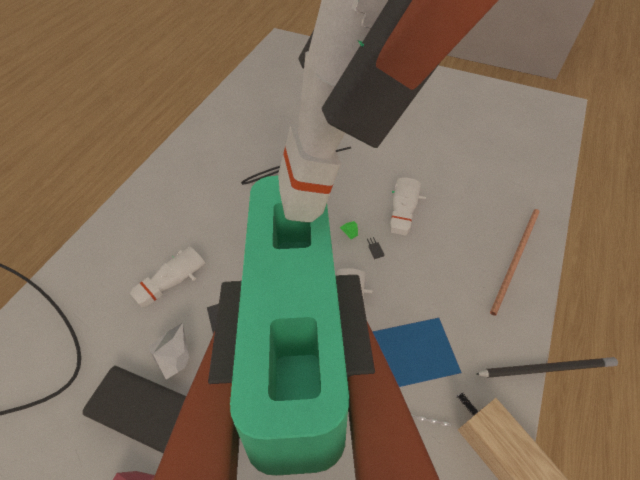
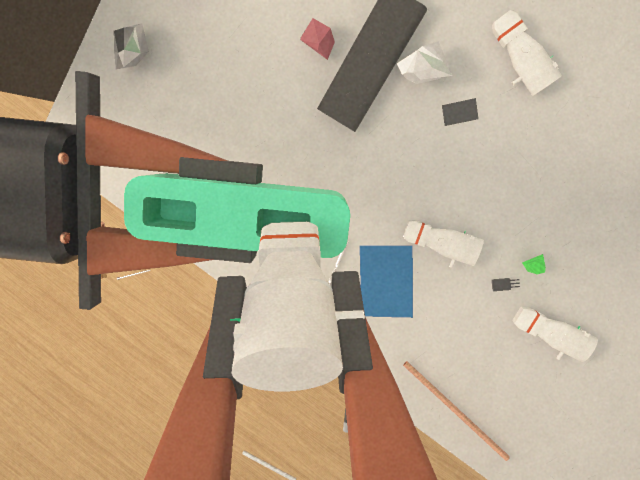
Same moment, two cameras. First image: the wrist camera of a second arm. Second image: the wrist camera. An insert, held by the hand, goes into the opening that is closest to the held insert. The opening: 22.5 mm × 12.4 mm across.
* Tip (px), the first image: (296, 205)
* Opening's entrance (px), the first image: (291, 224)
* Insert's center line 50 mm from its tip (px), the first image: (343, 48)
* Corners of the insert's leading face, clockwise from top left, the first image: (279, 188), (305, 192), (314, 222), (285, 219)
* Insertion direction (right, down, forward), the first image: [0.01, 0.71, 0.70]
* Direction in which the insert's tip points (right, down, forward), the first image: [-0.28, 0.76, 0.59]
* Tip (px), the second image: (290, 232)
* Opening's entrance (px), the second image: (283, 225)
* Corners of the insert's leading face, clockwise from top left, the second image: (268, 223), (310, 221), (311, 241), (270, 243)
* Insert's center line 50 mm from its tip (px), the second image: (288, 309)
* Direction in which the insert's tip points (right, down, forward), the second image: [-0.05, -0.49, 0.87]
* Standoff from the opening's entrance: 5 mm
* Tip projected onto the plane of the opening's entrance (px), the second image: (291, 230)
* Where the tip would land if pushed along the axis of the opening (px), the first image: (296, 216)
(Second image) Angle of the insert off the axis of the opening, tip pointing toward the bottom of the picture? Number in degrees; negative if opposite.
-18
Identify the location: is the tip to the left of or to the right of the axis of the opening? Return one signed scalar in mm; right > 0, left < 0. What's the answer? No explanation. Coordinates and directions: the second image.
3
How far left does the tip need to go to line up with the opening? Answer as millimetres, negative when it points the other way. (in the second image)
3
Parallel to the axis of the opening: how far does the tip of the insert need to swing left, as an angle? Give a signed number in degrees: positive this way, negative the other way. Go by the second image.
-4
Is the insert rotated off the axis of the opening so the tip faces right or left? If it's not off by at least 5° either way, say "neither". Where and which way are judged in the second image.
neither
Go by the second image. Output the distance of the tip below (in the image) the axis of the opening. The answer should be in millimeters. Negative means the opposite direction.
2
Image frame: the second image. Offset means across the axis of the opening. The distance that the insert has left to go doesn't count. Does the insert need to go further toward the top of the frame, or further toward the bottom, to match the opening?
Further toward the top
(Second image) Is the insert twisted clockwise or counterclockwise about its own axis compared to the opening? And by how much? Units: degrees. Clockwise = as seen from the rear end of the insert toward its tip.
Counterclockwise, 7°
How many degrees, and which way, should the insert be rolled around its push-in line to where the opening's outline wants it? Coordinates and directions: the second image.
7° clockwise.
